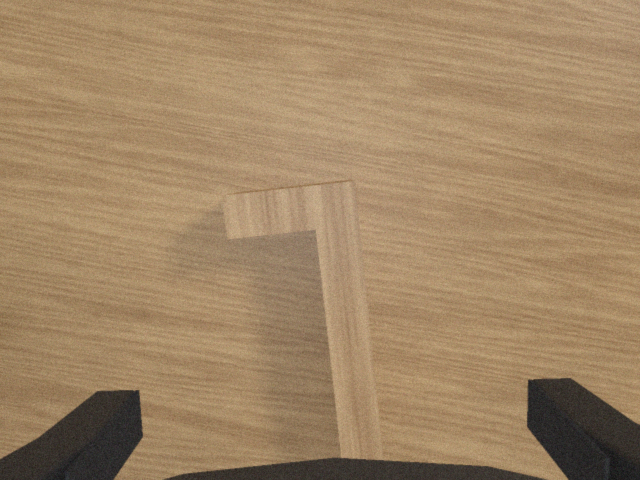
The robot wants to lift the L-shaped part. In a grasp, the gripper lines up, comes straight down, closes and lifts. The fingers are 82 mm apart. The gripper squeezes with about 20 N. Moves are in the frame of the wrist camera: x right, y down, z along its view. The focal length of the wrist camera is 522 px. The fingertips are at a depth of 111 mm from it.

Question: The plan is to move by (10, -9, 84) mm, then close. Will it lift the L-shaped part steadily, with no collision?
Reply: No.

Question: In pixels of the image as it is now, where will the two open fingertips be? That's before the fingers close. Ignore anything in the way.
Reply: (245, 315) and (464, 309)

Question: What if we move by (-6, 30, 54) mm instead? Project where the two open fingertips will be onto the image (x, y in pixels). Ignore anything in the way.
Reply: (179, 452) and (438, 445)
